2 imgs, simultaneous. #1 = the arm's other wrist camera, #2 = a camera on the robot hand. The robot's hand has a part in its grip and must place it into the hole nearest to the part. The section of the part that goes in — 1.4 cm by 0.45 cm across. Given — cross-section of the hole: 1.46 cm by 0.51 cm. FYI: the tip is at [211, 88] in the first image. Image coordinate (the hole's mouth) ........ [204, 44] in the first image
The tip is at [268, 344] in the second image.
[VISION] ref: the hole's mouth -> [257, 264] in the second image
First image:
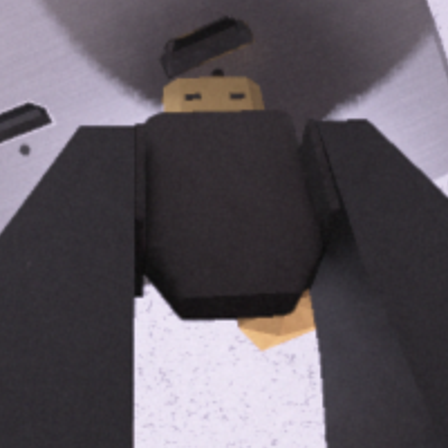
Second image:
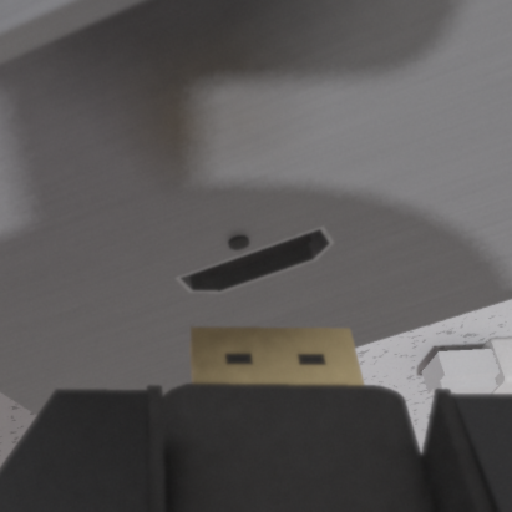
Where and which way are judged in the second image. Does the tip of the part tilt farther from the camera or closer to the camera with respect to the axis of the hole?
Farther
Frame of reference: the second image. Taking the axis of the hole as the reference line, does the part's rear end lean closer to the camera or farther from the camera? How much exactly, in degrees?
22 degrees closer
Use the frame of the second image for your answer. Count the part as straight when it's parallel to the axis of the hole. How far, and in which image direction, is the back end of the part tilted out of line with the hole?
3° to the left
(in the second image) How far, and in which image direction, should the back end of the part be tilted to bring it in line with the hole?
3° to the right
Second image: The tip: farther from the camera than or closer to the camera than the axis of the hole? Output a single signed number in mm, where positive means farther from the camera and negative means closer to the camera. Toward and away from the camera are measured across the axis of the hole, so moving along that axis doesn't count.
-3.7
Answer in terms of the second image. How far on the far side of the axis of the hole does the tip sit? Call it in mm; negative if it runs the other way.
-3.7
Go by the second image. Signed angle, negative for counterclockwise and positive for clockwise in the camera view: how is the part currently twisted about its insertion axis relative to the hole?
27°
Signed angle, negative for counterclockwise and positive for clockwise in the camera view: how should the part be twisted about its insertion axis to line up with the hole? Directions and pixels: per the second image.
-27°
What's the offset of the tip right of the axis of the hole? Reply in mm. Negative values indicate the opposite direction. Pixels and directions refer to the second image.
-0.7
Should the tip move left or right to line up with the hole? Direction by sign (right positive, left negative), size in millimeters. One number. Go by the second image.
0.7
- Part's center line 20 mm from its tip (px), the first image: [225, 195]
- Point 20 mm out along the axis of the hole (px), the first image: [198, 88]
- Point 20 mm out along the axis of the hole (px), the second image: [304, 461]
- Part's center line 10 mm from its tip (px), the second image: [281, 428]
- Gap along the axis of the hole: 10.3 mm
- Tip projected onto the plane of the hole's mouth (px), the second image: [245, 247]
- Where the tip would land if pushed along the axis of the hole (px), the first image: [212, 66]
